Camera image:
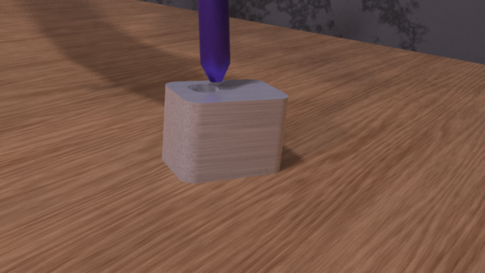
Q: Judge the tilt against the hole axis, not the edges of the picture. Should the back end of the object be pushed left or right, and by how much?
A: Right, 6.1°
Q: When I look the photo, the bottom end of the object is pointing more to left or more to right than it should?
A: right
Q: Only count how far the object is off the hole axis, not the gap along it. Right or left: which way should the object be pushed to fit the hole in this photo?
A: It should be pushed to the left.
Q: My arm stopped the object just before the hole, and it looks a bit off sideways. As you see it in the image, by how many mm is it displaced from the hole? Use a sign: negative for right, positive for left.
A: -5.5 mm
